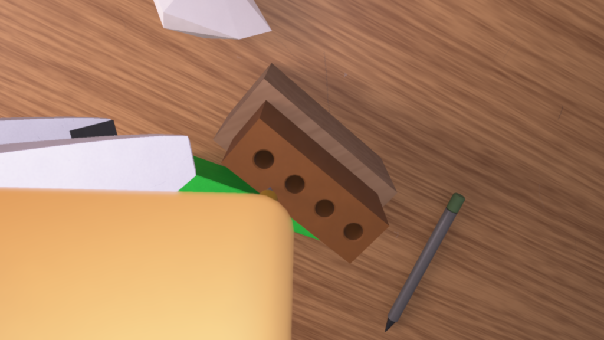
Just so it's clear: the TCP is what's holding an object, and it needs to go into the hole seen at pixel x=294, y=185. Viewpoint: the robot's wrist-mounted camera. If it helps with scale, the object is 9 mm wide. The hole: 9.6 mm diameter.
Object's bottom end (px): [270, 188]
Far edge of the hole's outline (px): [293, 194]
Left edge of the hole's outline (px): [285, 184]
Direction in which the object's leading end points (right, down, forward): [0.02, -0.34, 0.94]
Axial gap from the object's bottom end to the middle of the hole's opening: 0.2 mm
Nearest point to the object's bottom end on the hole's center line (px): [294, 185]
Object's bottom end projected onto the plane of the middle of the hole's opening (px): [270, 188]
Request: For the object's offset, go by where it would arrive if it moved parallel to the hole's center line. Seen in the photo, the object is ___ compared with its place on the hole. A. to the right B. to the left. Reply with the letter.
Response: B
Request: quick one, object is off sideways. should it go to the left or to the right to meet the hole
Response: to the right
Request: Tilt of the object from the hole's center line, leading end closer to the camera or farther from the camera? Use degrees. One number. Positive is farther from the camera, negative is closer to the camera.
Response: 0
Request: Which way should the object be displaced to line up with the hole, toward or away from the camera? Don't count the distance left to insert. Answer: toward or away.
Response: toward
